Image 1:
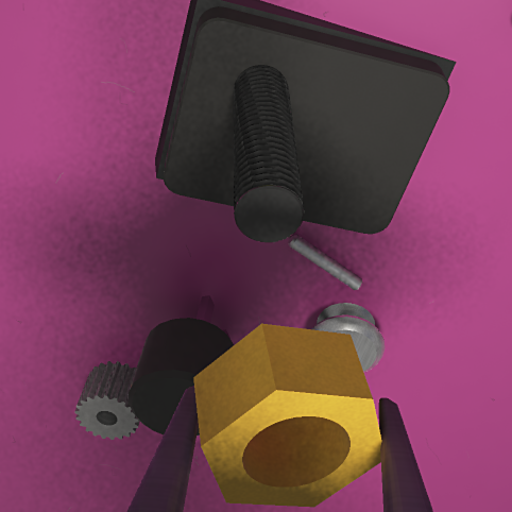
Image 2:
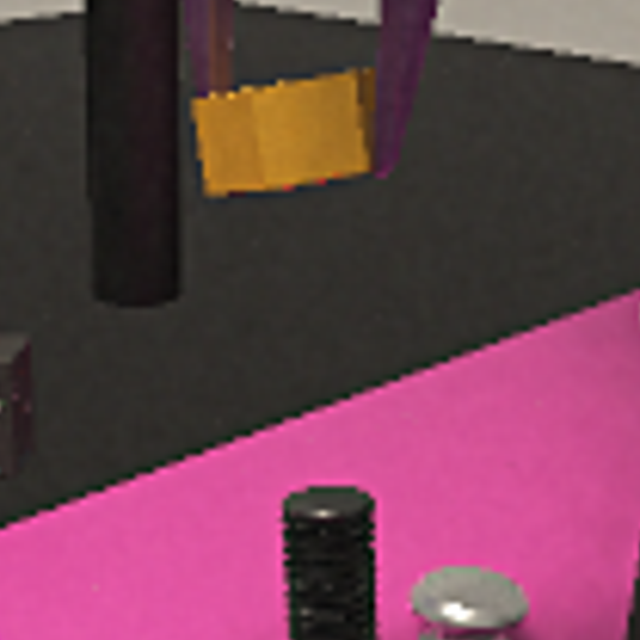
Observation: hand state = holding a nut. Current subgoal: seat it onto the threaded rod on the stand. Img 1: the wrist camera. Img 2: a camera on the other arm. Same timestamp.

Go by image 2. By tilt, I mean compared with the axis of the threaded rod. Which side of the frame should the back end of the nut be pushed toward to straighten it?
Right
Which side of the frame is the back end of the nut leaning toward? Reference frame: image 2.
Left
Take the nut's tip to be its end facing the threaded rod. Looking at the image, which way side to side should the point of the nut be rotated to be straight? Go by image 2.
Left
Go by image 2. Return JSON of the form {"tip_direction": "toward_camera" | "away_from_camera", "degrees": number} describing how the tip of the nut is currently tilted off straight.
{"tip_direction": "toward_camera", "degrees": 3.6}
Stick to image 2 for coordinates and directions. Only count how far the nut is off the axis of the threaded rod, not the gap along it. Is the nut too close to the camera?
Yes.
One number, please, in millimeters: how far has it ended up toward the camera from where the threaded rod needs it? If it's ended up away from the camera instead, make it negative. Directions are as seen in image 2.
+3 mm
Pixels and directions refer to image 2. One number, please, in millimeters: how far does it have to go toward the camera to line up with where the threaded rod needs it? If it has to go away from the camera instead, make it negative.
-3 mm
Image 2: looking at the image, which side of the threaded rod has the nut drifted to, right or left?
left
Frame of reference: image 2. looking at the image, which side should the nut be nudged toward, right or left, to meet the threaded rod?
right
